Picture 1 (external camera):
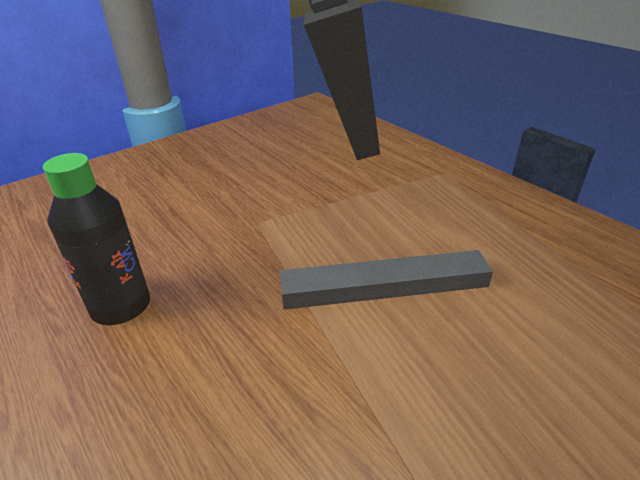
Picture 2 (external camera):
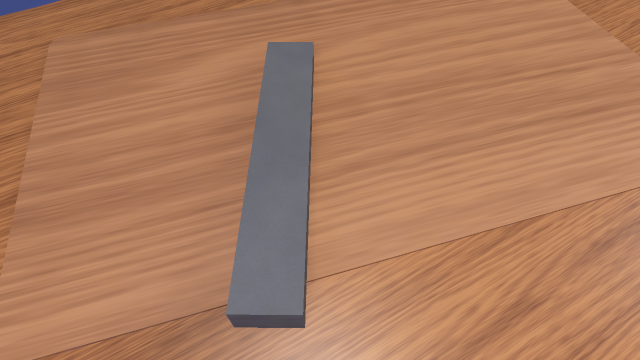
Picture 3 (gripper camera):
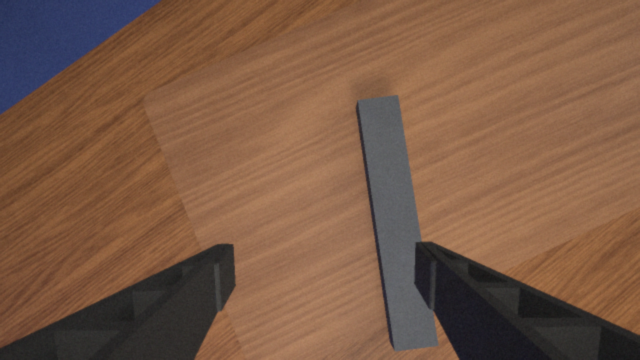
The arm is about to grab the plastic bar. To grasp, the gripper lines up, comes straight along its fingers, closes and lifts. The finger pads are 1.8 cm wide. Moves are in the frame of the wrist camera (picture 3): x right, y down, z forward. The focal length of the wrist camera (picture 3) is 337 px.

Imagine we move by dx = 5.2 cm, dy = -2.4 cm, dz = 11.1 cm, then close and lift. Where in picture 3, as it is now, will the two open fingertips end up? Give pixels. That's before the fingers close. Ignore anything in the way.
(344, 193) and (442, 192)

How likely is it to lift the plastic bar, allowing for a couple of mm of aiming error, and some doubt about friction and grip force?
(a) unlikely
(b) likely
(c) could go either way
b

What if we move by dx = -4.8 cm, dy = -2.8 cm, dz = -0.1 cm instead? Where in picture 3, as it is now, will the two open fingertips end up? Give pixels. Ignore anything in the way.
(114, 194) and (294, 192)

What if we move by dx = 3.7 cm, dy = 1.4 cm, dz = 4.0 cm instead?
(326, 273) and (465, 271)
